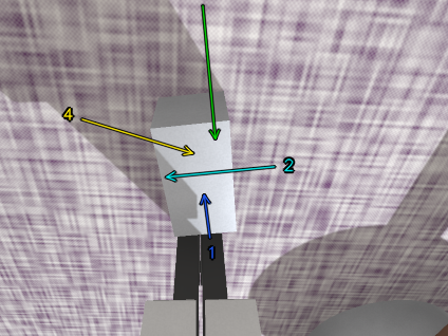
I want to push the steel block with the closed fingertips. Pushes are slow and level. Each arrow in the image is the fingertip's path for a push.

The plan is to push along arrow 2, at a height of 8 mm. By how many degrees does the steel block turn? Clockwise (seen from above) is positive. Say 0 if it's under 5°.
60
